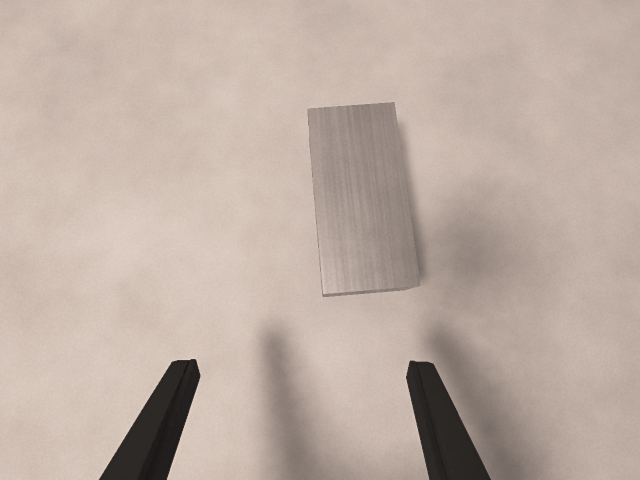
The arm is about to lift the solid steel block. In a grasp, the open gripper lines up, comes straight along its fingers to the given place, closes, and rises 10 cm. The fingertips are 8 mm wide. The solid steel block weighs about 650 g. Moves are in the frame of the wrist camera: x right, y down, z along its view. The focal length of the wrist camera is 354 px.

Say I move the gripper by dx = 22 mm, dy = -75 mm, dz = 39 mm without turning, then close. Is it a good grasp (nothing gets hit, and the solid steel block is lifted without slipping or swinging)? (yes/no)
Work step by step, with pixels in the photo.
Open fingertips: (286, 147) and (438, 148)
Their height above the table: 34 mm
Way in: clear.
Between the pads: nothing. They close 5 mm short of it.
Answer: no
